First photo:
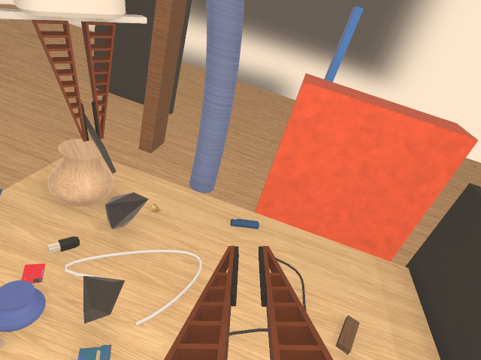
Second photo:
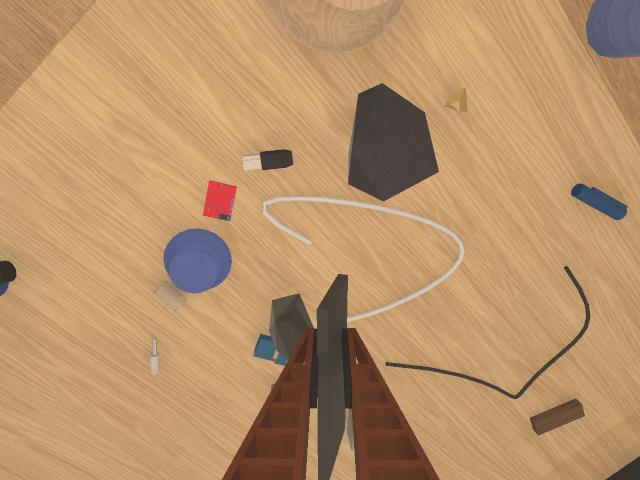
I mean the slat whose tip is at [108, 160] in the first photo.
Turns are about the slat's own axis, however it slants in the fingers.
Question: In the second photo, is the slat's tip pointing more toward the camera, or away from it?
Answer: Away

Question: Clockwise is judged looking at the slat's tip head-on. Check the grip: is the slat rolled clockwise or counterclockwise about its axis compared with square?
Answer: Counterclockwise

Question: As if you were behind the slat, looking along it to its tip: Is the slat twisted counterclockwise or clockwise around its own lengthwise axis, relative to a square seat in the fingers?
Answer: Clockwise

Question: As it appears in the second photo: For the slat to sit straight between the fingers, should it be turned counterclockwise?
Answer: Yes
